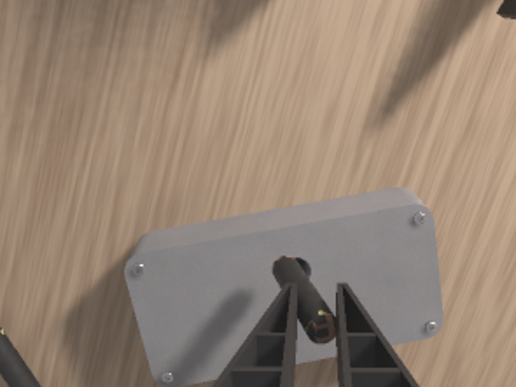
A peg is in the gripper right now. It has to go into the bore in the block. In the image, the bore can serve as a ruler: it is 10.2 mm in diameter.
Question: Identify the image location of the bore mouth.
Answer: (295, 271)
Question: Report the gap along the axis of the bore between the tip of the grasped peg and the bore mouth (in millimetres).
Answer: 11.2 mm
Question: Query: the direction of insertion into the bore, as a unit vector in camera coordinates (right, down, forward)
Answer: [-0.10, -0.29, 0.95]
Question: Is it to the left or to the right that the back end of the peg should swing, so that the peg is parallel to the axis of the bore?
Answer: left
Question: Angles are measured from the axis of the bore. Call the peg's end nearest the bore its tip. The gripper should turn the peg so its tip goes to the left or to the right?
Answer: So the tip goes to the right.
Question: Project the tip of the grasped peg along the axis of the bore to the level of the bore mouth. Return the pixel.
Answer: (282, 254)
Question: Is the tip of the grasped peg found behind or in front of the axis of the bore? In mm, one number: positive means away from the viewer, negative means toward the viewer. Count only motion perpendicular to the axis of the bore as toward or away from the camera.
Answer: -7.7
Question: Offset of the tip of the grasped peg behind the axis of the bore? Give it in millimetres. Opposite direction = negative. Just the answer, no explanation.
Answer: -7.7
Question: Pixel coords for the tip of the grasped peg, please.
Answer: (284, 266)
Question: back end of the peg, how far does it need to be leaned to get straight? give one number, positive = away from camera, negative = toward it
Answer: -2°
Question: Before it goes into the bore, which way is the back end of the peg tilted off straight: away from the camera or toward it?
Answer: The back end is tilted 2° away from the camera.
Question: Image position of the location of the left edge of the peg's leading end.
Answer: (274, 268)
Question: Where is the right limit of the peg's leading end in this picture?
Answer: (293, 264)
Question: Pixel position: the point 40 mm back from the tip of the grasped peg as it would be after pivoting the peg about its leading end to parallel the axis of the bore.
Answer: (291, 325)
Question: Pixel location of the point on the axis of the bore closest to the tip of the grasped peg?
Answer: (298, 285)
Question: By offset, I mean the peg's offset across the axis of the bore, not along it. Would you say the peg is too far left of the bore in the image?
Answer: Yes
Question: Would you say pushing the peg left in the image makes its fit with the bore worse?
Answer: Yes
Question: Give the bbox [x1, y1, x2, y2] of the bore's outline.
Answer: [281, 258, 309, 284]
